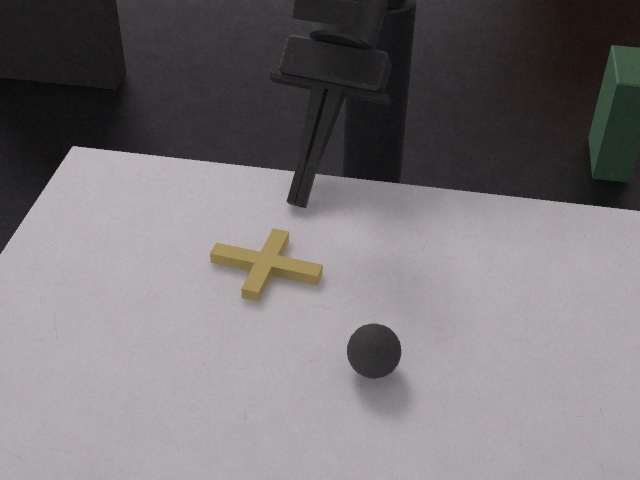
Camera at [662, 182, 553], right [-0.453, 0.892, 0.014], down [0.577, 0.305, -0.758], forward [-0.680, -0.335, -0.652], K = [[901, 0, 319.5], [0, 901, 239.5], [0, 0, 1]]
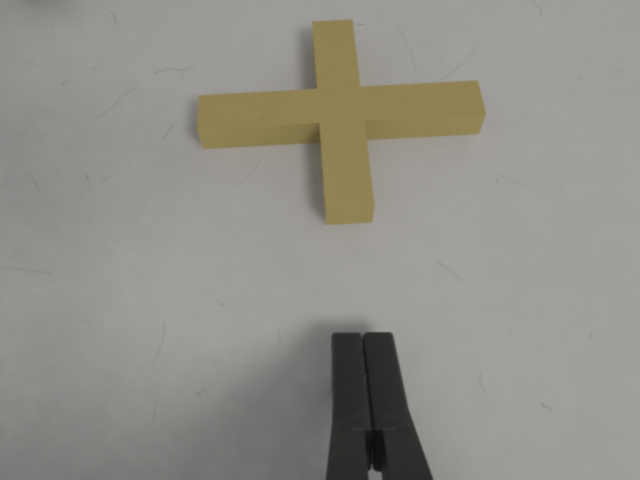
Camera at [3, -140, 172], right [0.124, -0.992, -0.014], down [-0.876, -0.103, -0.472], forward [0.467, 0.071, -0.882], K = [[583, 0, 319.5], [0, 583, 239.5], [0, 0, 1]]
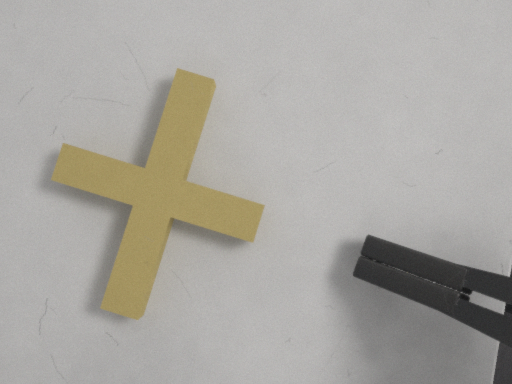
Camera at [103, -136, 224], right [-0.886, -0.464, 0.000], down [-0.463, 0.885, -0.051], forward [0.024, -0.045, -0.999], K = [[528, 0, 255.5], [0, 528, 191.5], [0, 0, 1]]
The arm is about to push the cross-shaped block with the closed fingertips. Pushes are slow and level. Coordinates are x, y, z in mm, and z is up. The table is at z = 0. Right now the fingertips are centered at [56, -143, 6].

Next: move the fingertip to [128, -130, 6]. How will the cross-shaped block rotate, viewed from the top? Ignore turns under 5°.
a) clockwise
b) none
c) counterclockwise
b

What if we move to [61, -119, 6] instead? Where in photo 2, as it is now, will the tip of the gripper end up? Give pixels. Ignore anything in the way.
[283, 323]

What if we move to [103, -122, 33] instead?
[308, 159]

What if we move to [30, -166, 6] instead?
[438, 451]

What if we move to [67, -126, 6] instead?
[310, 307]
